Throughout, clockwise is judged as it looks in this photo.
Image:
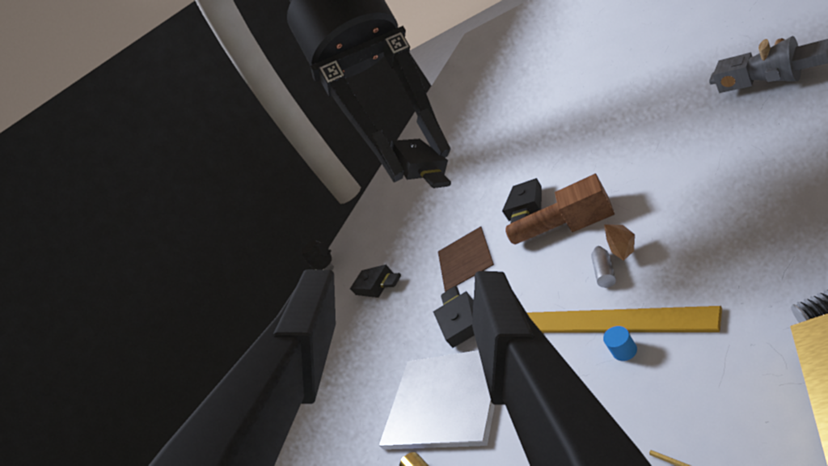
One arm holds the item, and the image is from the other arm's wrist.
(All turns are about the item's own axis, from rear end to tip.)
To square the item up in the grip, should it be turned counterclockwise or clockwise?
counterclockwise
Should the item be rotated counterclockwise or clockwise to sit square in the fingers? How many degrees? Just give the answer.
counterclockwise, 25 deg
